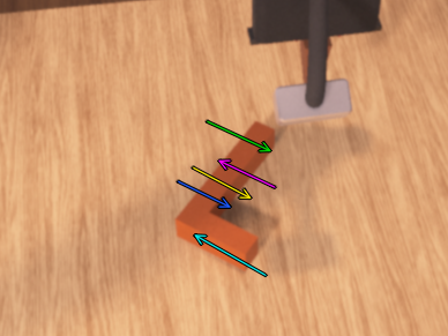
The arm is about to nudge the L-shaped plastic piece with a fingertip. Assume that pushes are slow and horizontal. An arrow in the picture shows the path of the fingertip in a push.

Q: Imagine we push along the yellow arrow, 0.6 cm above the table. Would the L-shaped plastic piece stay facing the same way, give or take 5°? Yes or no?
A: No
